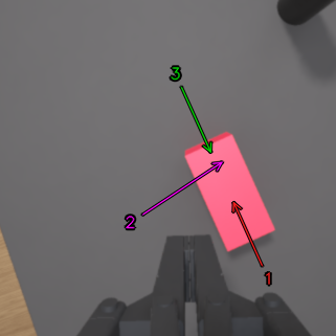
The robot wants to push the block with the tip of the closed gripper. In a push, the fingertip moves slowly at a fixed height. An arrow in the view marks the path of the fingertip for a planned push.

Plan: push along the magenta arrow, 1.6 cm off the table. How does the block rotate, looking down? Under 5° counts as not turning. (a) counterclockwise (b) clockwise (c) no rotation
b
